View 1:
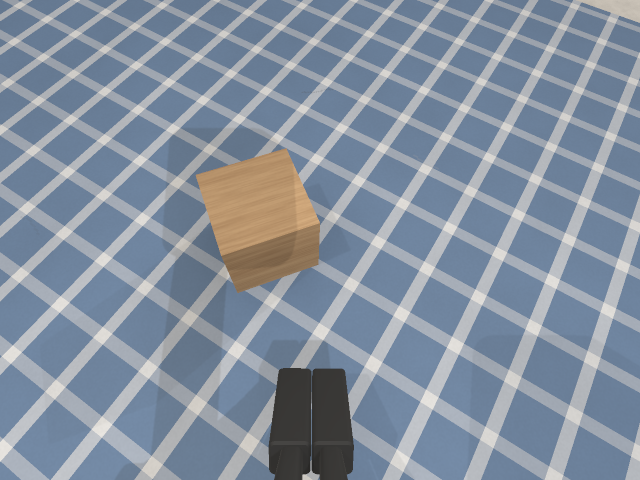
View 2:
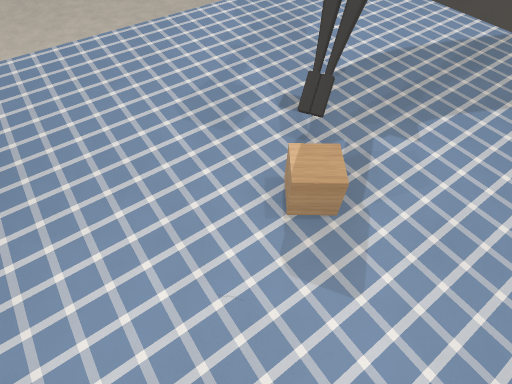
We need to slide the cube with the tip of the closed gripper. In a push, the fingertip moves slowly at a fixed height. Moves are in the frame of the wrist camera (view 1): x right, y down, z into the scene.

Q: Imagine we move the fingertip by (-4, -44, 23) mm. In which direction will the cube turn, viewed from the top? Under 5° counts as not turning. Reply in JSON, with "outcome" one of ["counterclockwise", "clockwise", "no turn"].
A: {"outcome": "counterclockwise"}

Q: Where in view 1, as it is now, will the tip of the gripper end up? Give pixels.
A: (301, 219)

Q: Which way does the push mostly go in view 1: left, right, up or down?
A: up

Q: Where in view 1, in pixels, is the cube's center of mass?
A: (261, 222)

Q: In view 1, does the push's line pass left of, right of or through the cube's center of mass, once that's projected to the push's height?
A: Right of it

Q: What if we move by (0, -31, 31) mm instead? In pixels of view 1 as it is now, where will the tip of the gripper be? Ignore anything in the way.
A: (312, 258)
